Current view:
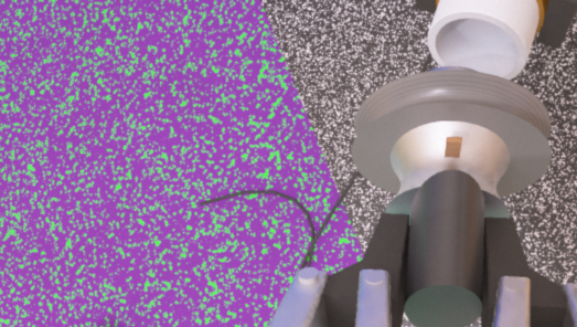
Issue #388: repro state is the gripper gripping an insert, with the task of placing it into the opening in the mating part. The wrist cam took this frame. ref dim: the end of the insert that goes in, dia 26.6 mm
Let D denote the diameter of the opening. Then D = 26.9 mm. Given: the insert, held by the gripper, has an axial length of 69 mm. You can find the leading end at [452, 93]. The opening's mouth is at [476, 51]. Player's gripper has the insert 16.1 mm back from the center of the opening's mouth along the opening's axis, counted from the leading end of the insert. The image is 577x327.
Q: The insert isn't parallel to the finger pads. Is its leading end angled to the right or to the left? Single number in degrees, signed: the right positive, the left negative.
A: 0

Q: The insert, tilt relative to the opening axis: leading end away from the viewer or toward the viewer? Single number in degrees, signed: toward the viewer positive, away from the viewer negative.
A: -3

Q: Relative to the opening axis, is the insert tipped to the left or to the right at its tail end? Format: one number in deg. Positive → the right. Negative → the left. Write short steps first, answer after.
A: Leading end at [452, 93]
50 mm back along its center line: [445, 245]
If it were straight, that would be at [404, 239]
The difference has a component of 40.6 px to the right
At about 3.54 px/mm, that's 40.6 / 3.54 = 11.5 mm
Its tail end leans asin(11.5 / 50) = 13° that way, so its leading end points to the left
Final answer: 13

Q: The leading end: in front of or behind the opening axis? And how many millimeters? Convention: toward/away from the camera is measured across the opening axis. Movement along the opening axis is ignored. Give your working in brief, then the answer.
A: Leading end at [452, 93], opening at [476, 51]
Gap along the axis ≈ 16.1 mm
Pushed straight in, it lands at [466, 51]
Its miss has a component of 3.1 px away from the viewer
Scale that way ≈ 2.18 px/mm
Offset = 3.1 / 2.18 = 1.4 mm
Final answer: Behind, 1.4 mm

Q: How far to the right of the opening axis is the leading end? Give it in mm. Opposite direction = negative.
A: -2.9

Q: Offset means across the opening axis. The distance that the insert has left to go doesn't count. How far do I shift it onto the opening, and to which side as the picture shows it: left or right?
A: 2.9 mm to the right

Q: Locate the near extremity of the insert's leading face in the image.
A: [460, 66]

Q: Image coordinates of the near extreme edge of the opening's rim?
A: [486, 21]
